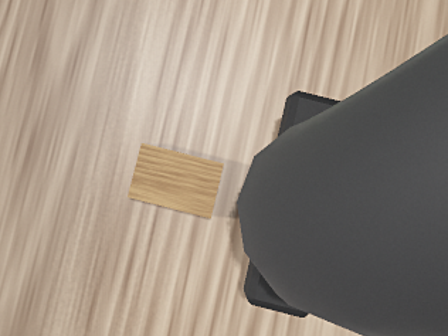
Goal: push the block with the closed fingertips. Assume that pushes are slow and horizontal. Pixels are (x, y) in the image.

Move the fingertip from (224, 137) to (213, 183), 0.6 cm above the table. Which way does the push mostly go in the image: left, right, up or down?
down

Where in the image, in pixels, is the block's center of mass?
(176, 179)

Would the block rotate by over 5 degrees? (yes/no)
yes
